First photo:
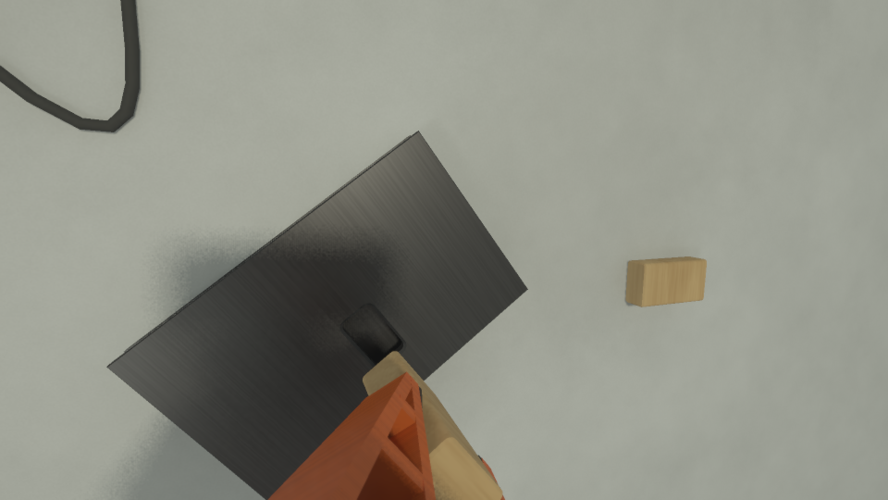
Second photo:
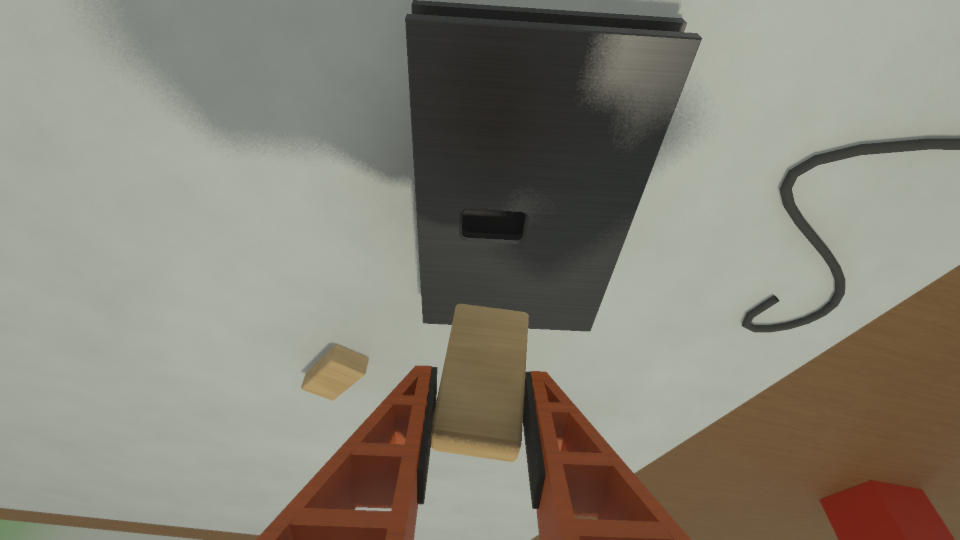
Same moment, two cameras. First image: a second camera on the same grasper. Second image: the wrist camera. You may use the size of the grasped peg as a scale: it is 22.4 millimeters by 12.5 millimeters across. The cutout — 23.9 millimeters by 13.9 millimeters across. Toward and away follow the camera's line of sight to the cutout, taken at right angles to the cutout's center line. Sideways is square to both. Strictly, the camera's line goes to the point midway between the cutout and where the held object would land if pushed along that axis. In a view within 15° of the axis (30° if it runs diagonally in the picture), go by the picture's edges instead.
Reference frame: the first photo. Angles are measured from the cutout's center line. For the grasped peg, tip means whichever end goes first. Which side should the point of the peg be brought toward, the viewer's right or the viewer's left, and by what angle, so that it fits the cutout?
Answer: The viewer's right, 3°
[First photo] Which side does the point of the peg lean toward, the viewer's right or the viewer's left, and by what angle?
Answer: The viewer's left, 3°
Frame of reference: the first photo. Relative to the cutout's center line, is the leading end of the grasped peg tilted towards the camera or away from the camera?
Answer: towards
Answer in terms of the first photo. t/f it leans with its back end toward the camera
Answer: false
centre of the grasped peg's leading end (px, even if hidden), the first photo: [400, 387]
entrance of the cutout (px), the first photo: [374, 337]
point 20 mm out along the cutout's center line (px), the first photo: [382, 356]
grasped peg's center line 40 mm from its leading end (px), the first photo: [456, 487]
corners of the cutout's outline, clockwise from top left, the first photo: [340, 327], [369, 303], [406, 346], [379, 369]
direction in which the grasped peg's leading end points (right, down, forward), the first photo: [-0.38, -0.20, 0.90]
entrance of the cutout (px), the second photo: [493, 227]
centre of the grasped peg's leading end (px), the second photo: [491, 318]
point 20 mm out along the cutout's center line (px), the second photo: [493, 263]
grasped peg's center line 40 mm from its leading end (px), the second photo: [474, 445]
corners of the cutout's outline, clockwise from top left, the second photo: [462, 210], [526, 214], [522, 242], [461, 239]
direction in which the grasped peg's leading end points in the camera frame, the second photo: [0.12, -0.72, 0.69]
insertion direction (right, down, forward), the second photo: [0.02, -0.71, 0.71]
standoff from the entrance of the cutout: 43.7 mm
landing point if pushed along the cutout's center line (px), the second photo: [491, 229]
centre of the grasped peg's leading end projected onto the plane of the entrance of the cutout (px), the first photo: [377, 336]
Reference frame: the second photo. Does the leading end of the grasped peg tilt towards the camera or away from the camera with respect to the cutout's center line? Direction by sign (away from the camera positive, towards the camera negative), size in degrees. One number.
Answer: -1
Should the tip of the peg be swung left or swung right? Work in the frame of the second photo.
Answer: It should be swung left.
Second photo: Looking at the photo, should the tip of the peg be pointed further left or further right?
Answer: It should be pointed further left.
